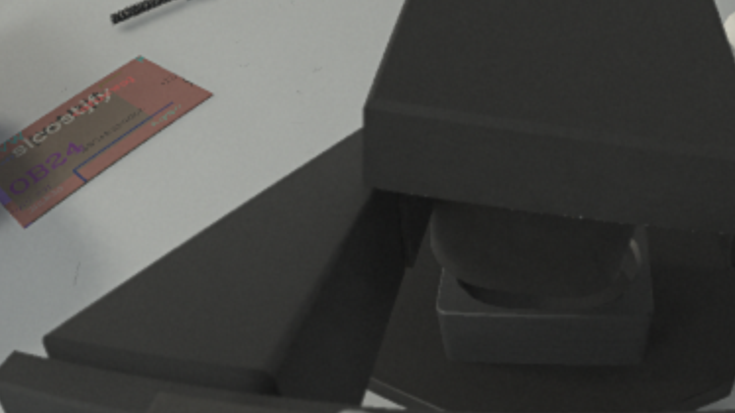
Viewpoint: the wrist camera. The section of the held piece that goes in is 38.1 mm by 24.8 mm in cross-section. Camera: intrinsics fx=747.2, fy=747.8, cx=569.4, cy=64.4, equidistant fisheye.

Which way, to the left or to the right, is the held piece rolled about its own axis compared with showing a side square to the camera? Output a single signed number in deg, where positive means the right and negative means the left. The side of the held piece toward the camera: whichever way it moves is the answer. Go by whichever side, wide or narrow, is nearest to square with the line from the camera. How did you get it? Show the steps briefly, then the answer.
Across its bottom, its midline runs from [431, 231] to [622, 255]
Square to the camera, that would run from [433, 223] to [622, 263]
So it's rolled about 6° to the right
Answer: 6
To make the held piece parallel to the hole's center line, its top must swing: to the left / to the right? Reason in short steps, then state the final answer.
Bottom at [527, 244]
30 mm back along its center line: [552, 124]
If it were straight, that would be at [521, 121]
The difference has a component of 31.2 px to the right
At about 5.92 px/mm, that's 31.2 / 5.92 = 5.3 mm
Its top leans asin(5.3 / 30) = 10° that way, so its bottom points to the left
Answer: left
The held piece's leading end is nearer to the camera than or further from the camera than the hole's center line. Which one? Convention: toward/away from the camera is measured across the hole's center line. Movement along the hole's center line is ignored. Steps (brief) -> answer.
Bottom at [527, 244], hole at [546, 259]
Gap along the axis ≈ 14.1 mm
Pushed straight in, it lands at [530, 290]
Its miss has a component of 30.6 px nearer to the camera
Scale that way ≈ 3.53 px/mm
Offset = 30.6 / 3.53 = 8.7 mm
Answer: nearer
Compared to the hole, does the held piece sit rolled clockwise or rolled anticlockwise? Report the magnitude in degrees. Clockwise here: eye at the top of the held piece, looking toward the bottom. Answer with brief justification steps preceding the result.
Across its bottom, its midline runs from [431, 231] to [622, 255]
Matched to the hole, that would run from [431, 230] to [622, 256]
So it's rolled about 1° anticlockwise
Answer: anticlockwise, 1°
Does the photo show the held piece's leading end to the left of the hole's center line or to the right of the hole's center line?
left
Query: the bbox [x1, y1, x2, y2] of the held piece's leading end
[430, 196, 622, 297]
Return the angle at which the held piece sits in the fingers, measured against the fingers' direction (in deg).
74°
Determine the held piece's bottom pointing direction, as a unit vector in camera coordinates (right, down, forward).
[-0.18, 0.83, 0.54]
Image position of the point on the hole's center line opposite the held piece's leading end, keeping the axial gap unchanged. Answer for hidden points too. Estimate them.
[545, 212]
